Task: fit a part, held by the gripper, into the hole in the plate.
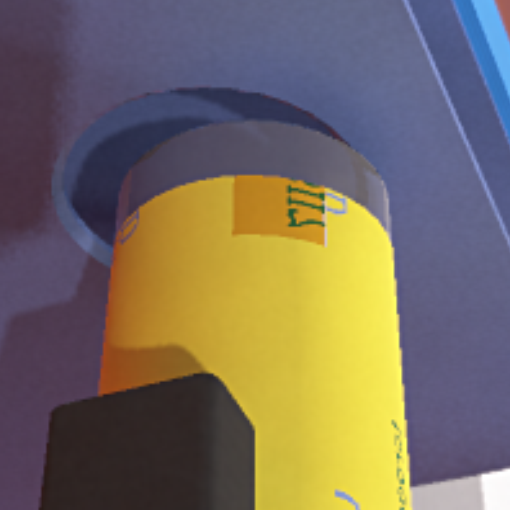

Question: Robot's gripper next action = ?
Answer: Tilt the part's back end 3 deg to the near side, pivoting on its leading end. Shift the part 4.8 mm left and 2.0 mm to the far side. Then push it straight in.
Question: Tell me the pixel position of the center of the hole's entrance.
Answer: [209, 197]
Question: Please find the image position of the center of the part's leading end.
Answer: [253, 193]
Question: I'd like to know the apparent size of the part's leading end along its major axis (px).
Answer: 230
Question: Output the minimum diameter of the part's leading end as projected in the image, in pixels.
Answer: 140
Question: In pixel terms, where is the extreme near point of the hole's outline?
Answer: [211, 94]
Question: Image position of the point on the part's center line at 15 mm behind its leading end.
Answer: [252, 314]
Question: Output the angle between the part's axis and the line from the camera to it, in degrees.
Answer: 53
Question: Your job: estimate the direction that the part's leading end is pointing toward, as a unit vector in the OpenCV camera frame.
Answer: [0.02, -0.68, 0.73]
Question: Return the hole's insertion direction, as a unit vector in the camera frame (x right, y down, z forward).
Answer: [0.02, -0.64, 0.77]
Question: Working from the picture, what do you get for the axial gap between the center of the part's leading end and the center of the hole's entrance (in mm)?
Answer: 0.8
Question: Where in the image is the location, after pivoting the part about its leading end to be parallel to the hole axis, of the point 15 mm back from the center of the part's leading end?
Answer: [251, 309]
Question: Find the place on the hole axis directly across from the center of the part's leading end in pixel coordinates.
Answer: [209, 203]
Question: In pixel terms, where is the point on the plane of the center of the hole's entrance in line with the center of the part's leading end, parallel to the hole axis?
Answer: [253, 187]
